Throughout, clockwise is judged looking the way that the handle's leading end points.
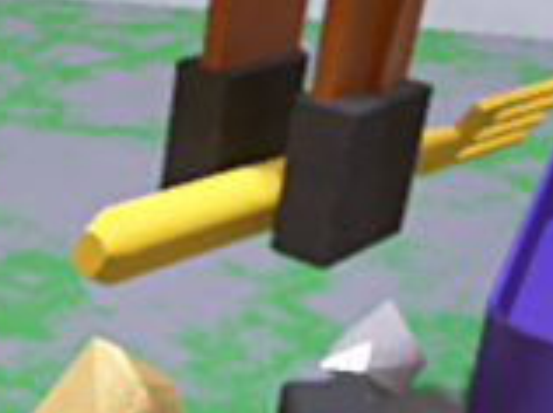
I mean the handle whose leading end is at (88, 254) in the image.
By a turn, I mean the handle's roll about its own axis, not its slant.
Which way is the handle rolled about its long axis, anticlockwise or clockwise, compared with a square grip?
anticlockwise
